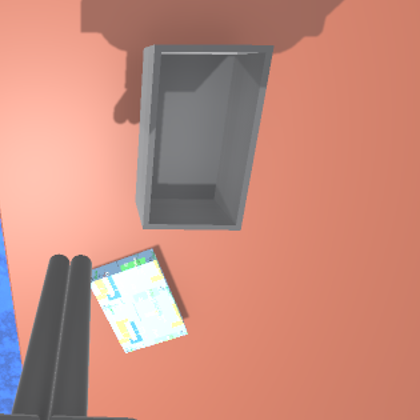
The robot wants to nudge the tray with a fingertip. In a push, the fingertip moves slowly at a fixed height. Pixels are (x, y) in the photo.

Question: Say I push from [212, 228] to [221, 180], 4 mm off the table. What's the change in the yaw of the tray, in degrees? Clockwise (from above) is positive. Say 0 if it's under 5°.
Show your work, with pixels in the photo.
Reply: In the photo, it goes mostly up.
The center of mass is at [189, 136]. Projected to the push's height, it's at [184, 132].
The push's line passes right of the center of mass.
Pushing up, right of the center of mass, turns it counterclockwise.
Answer: -9
